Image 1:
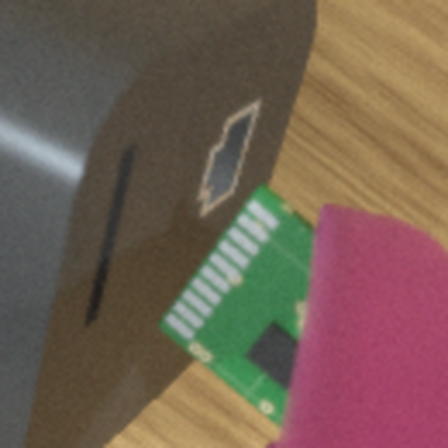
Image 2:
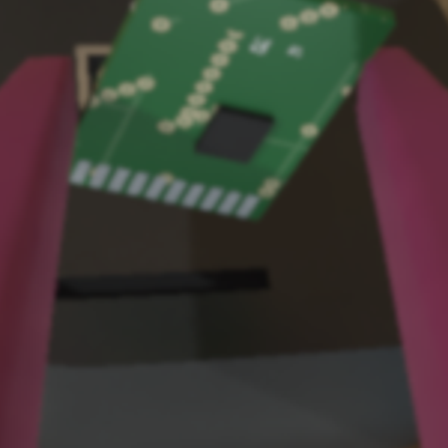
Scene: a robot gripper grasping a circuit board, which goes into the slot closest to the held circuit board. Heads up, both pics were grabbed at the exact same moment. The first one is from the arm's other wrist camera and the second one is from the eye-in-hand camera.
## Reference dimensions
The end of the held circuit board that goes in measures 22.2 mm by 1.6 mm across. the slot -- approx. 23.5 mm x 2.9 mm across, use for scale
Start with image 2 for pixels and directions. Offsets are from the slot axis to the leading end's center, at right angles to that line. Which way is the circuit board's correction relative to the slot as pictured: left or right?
Right
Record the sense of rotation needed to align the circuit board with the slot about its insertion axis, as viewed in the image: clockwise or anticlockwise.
anticlockwise
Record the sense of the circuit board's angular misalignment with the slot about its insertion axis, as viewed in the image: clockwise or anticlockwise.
clockwise
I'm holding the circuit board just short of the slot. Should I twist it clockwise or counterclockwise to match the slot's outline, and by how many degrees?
Counterclockwise, 5 degrees.
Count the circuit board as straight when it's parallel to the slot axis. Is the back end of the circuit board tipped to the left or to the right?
right
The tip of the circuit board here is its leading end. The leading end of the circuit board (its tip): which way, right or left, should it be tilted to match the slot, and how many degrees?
Right, 15°
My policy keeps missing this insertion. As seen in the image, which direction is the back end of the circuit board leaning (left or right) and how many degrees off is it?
Right, 15 degrees
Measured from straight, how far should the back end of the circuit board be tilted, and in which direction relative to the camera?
4°, toward the camera
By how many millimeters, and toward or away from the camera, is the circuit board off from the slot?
4.9 mm away from the camera.
